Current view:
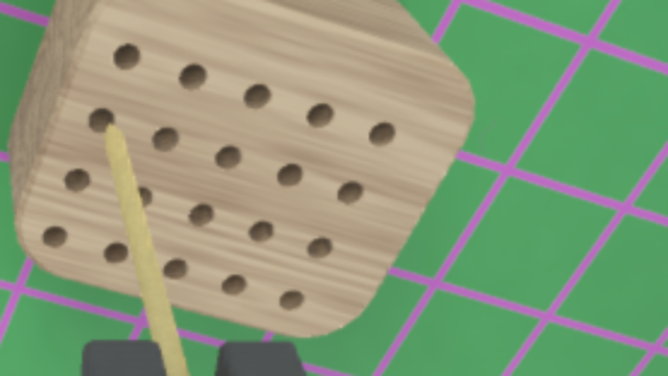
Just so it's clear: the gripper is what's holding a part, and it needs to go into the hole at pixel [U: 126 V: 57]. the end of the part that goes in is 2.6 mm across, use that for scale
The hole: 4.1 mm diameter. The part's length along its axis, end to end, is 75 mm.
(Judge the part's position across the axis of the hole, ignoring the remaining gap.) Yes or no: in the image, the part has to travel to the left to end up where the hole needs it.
No

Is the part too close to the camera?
No.
